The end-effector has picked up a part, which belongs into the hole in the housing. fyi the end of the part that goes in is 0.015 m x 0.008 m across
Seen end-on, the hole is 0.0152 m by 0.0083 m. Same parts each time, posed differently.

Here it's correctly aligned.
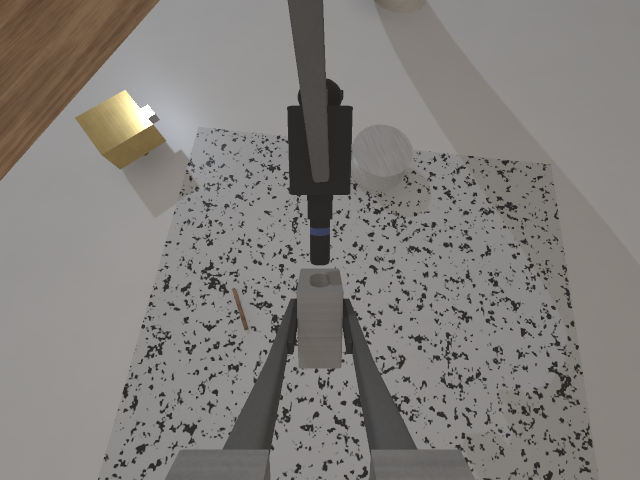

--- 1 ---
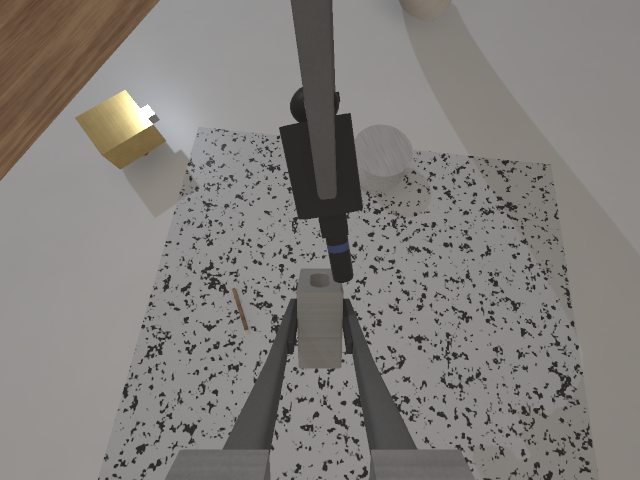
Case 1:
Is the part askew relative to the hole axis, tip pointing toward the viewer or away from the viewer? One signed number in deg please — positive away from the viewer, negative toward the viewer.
4

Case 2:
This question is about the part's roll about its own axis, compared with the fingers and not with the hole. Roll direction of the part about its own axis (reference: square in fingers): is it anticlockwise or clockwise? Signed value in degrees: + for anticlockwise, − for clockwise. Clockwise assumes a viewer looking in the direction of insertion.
0

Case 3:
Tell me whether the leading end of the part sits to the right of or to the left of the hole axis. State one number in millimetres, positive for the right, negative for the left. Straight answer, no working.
10

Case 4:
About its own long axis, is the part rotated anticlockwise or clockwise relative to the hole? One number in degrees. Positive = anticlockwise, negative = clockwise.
-4
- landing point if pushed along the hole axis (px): x=342, y=287

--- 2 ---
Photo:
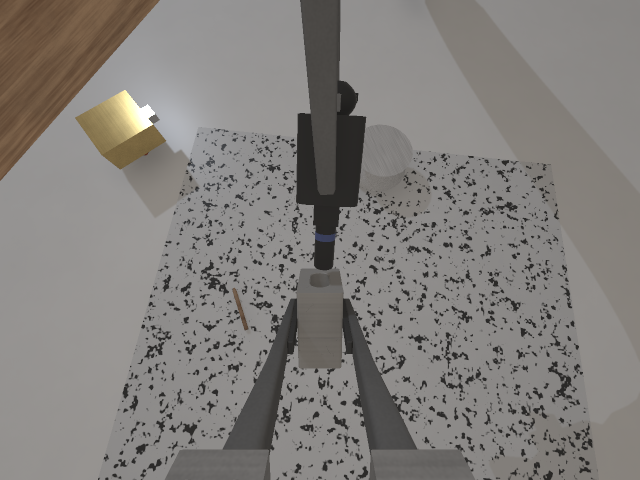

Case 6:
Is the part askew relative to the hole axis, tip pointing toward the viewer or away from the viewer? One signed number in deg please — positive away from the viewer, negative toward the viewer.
5

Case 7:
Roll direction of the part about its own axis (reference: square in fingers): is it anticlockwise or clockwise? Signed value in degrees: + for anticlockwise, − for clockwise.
1

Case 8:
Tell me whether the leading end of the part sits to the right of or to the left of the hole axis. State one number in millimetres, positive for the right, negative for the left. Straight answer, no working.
2

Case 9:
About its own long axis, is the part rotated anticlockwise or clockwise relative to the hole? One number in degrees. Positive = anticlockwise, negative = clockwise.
-3
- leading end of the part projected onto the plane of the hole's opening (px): x=323, y=279

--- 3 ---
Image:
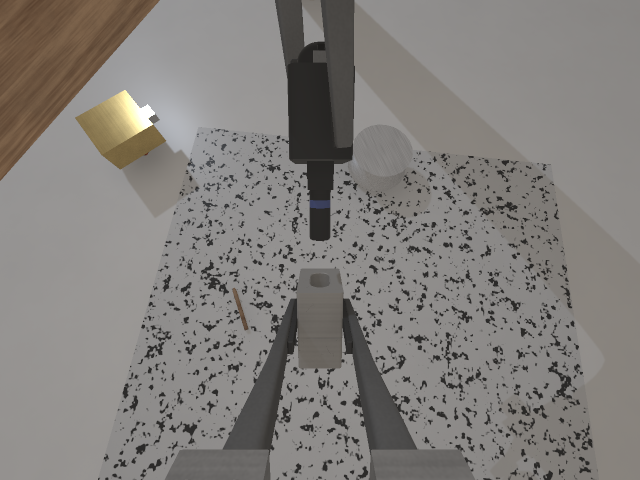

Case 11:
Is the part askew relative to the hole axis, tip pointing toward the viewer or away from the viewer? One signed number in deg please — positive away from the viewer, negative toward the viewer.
-3

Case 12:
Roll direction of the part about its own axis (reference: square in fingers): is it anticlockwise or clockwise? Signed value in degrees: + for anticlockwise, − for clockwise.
-17

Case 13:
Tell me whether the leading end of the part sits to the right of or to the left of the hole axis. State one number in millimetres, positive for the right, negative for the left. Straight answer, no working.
0

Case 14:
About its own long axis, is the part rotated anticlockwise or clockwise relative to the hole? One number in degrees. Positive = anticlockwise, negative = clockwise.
2
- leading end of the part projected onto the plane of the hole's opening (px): x=319, y=281

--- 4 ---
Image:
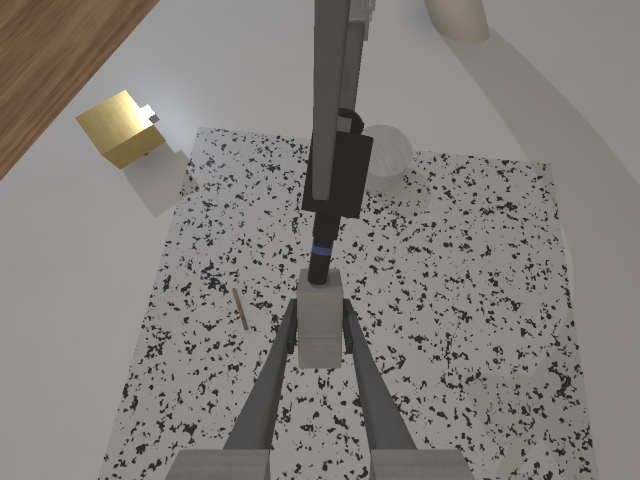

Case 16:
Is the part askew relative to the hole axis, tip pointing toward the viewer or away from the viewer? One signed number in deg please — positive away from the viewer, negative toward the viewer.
-6

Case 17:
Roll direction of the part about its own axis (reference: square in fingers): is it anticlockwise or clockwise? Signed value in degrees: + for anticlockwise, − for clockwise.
13

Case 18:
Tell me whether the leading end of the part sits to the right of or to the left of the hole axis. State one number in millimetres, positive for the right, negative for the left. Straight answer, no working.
-1

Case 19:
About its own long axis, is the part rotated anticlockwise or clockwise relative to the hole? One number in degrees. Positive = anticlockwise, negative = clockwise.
1
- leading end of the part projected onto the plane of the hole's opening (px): x=316, y=281
